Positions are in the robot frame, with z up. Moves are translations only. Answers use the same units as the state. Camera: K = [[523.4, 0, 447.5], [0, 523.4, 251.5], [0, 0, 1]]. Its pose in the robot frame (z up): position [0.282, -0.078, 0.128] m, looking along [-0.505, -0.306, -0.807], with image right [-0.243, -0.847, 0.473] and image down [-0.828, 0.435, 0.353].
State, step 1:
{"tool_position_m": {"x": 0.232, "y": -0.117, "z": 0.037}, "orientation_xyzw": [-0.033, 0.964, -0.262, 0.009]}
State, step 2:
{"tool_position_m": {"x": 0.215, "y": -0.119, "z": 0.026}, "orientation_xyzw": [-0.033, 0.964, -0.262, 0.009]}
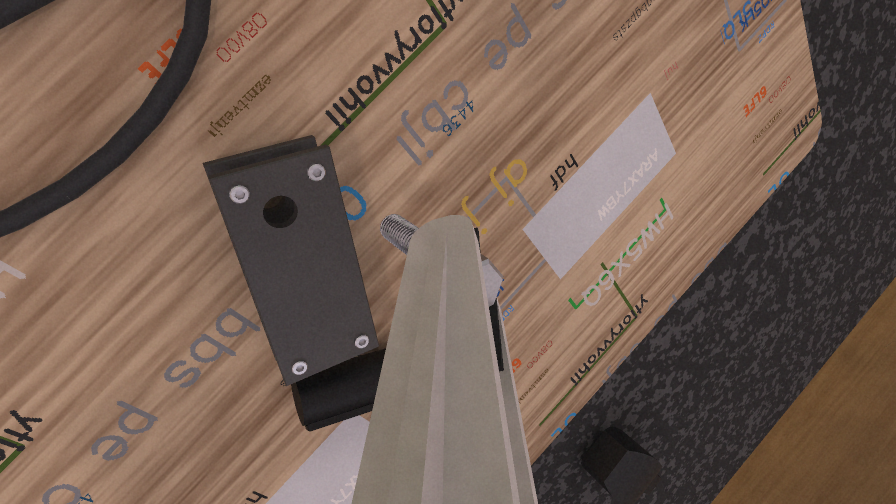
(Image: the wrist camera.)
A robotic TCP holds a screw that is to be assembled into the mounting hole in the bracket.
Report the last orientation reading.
[-0.033, 0.964, -0.262, 0.009]
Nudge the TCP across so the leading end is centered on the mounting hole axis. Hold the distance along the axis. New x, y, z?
{"x": 0.230, "y": -0.093, "z": 0.026}
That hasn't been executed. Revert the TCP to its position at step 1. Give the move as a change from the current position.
{"x": 0.017, "y": 0.002, "z": 0.011}
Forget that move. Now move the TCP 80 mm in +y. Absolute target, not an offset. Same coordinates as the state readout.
{"x": 0.215, "y": -0.039, "z": 0.026}
